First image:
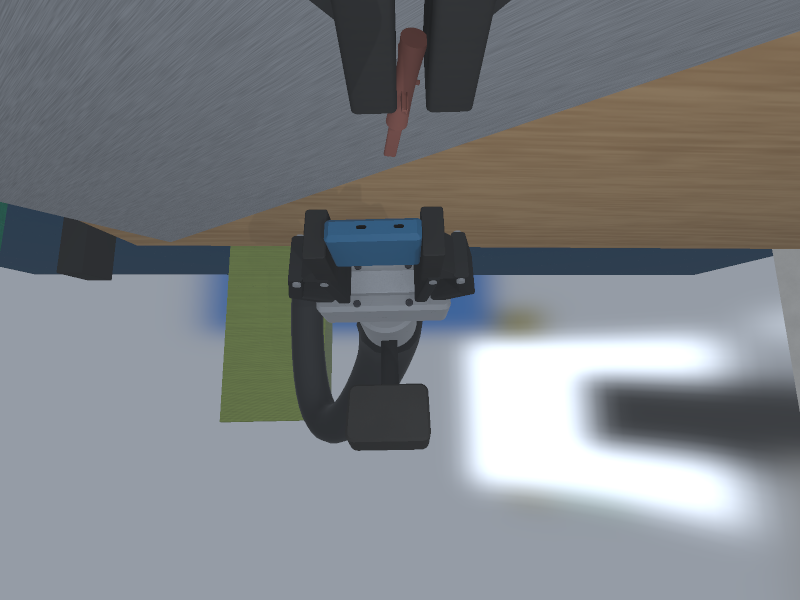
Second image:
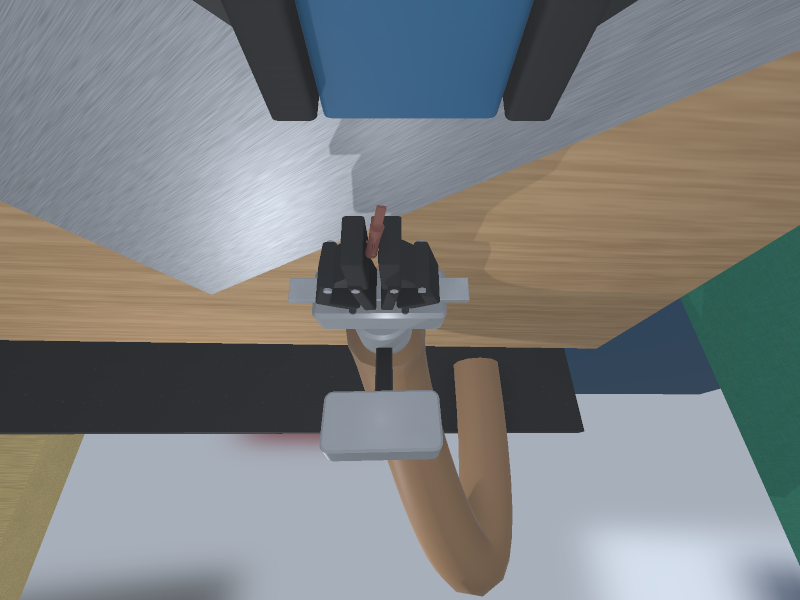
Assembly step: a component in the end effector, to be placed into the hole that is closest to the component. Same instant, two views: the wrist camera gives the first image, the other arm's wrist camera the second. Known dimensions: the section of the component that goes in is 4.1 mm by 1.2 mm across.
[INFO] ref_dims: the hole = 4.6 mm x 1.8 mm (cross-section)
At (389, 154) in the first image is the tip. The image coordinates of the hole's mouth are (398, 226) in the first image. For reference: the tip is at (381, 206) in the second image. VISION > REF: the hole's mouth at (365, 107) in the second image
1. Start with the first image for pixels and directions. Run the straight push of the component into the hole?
Not yet. Swing the component's back end 11° left and 3° away from the camera, pivoting on its tip. Shift the component 2 mm right and 1 mm away from the camera. Then slide it straight in.
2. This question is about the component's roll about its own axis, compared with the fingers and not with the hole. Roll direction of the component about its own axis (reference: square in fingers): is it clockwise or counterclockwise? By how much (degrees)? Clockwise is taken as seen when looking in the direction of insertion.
0°
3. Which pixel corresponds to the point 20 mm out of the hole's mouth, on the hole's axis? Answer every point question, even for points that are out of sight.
(397, 199)
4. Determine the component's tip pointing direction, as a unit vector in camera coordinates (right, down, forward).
[-0.17, 0.26, 0.95]
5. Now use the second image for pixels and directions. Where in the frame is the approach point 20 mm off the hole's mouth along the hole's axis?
(371, 159)
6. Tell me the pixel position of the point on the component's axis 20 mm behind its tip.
(375, 233)
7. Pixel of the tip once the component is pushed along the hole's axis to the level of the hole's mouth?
(372, 109)
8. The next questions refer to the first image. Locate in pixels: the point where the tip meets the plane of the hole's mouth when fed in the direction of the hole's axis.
(394, 227)
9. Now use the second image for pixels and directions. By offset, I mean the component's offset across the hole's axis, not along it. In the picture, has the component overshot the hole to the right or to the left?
It has overshot to the right.
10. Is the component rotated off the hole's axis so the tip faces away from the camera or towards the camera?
away
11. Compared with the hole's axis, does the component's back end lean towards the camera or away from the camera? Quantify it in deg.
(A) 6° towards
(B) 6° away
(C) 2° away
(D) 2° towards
D
